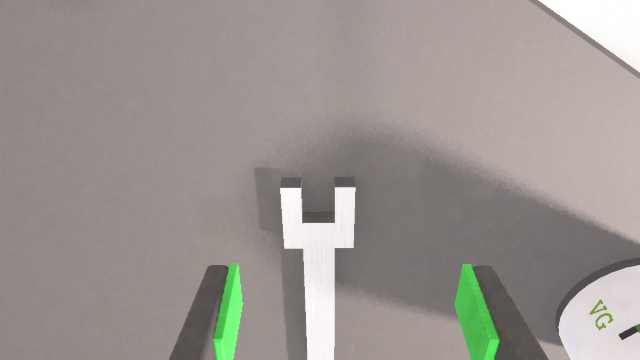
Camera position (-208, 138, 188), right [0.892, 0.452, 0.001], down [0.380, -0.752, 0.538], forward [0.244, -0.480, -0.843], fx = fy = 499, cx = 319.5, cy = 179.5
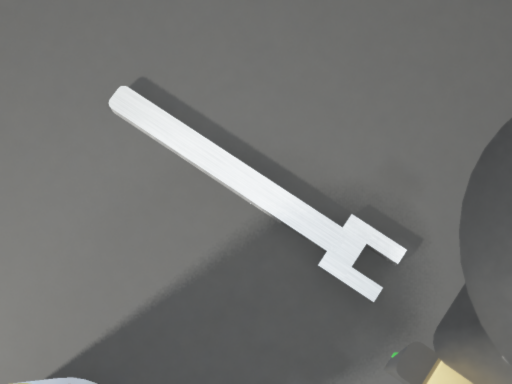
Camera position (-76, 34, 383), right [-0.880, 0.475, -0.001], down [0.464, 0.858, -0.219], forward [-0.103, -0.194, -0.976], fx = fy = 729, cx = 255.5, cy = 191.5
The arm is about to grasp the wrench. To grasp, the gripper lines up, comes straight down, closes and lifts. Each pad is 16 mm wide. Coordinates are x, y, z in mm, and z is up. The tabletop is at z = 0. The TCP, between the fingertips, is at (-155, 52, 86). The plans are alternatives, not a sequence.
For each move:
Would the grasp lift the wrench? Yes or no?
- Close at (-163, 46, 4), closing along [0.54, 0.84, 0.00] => No
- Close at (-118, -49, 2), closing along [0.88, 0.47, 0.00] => Yes
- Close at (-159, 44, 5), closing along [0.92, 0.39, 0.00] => No
